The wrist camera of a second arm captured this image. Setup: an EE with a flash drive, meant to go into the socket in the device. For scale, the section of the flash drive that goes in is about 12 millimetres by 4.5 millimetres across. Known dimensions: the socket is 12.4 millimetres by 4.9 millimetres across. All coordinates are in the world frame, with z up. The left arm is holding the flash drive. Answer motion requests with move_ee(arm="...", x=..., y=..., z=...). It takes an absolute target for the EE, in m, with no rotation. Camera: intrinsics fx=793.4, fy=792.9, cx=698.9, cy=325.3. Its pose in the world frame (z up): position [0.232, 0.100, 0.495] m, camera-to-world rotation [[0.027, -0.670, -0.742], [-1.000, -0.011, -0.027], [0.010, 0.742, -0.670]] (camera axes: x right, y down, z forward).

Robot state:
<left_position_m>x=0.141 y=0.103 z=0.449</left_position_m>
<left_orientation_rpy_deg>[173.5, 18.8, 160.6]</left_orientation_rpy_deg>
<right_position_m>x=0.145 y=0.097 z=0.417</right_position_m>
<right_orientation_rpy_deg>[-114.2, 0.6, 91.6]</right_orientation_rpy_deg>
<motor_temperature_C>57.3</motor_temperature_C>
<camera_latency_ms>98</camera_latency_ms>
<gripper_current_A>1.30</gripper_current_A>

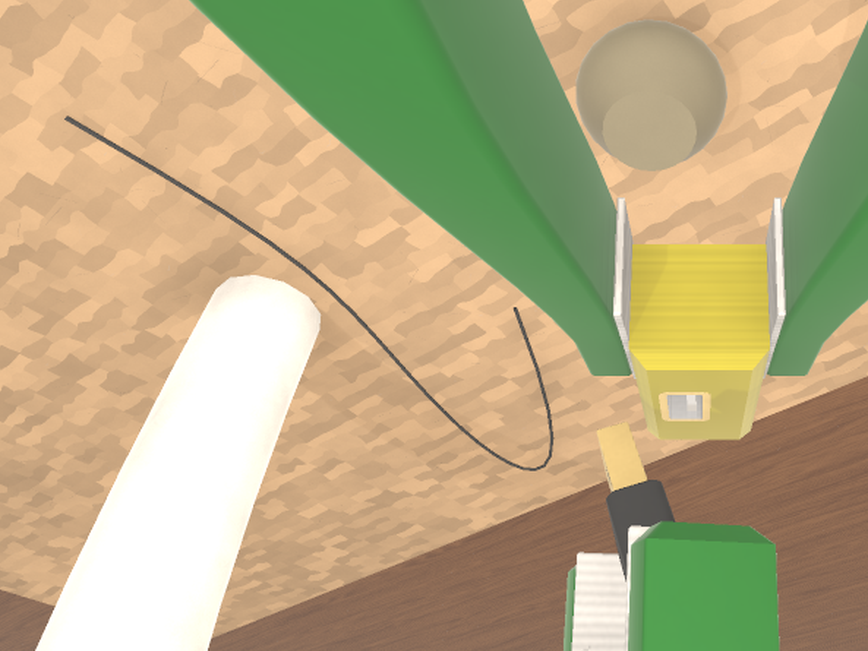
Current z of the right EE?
0.417

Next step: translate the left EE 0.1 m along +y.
move_ee(arm="left", x=0.141, y=0.203, z=0.449)
